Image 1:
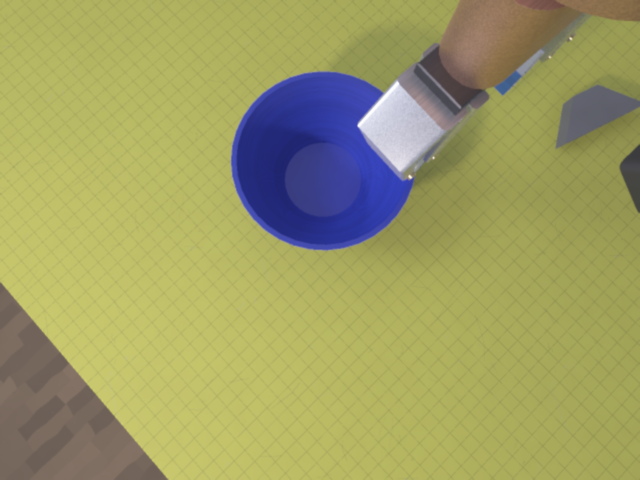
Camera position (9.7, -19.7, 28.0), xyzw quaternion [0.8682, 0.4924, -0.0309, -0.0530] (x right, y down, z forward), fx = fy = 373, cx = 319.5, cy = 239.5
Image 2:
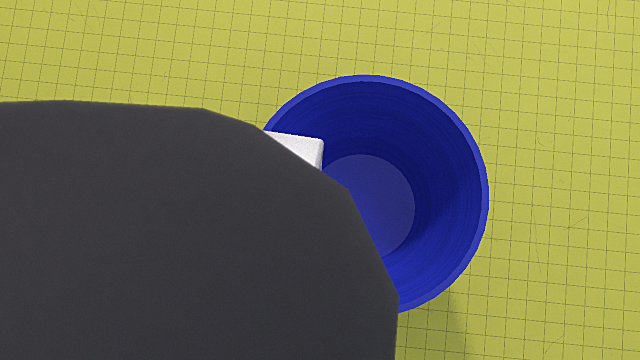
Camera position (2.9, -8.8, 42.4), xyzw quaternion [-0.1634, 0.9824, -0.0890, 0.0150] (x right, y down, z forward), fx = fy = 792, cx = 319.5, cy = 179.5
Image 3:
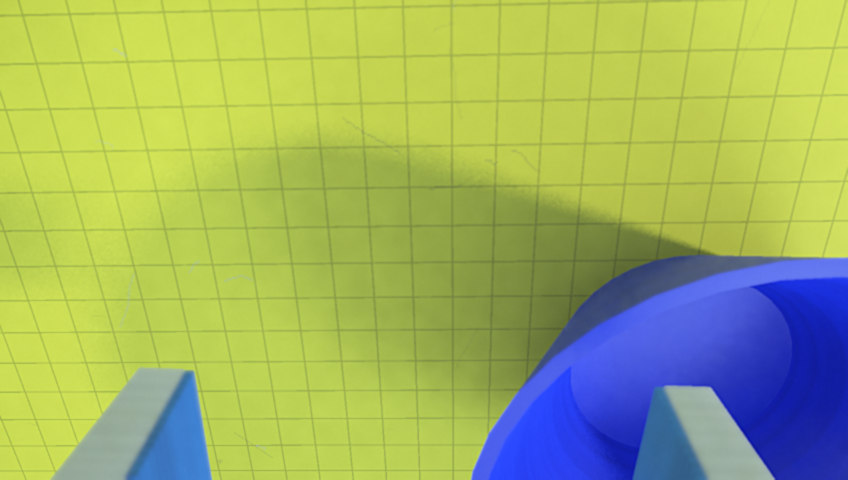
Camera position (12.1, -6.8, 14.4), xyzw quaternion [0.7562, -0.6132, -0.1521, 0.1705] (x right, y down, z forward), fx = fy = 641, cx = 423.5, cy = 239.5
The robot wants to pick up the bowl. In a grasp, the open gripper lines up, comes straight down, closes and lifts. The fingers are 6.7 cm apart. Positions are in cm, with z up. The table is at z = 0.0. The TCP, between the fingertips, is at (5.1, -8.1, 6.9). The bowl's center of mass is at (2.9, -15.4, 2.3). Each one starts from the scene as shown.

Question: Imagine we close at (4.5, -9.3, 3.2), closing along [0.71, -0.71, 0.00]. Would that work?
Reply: No

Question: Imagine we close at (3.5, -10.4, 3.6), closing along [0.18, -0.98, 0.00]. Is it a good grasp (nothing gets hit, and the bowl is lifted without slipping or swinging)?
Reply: No.
